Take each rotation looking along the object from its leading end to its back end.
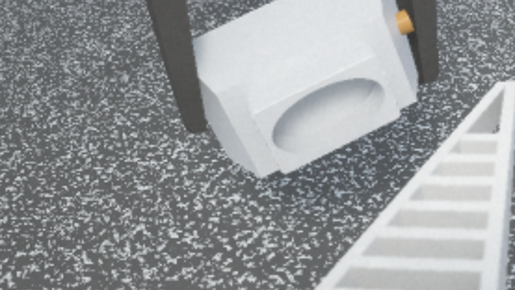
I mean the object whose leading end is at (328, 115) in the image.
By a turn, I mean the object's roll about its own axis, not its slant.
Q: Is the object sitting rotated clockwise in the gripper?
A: No
